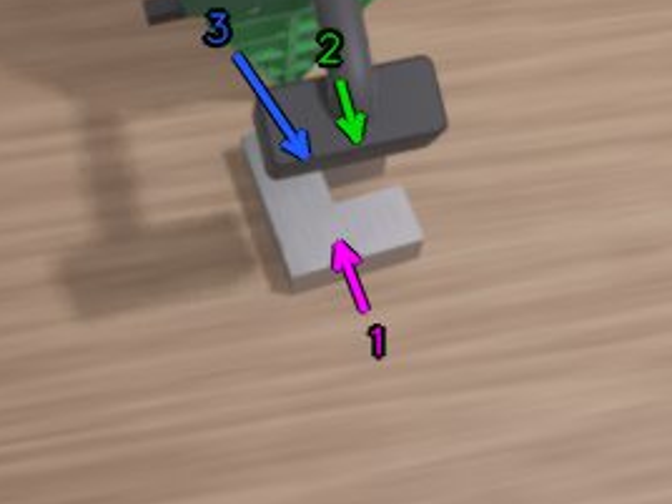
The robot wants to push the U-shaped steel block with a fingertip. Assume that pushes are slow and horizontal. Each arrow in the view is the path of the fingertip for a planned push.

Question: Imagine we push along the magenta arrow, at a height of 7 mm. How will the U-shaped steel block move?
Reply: It slides along with almost no turn.
